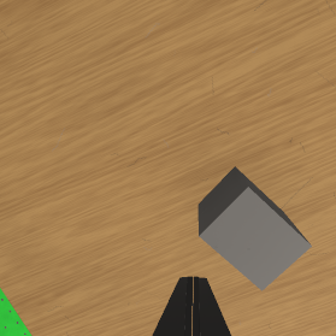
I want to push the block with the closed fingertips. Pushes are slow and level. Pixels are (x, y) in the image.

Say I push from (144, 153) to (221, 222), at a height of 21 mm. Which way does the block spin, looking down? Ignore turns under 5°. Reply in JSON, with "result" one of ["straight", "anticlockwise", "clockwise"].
{"result": "anticlockwise"}
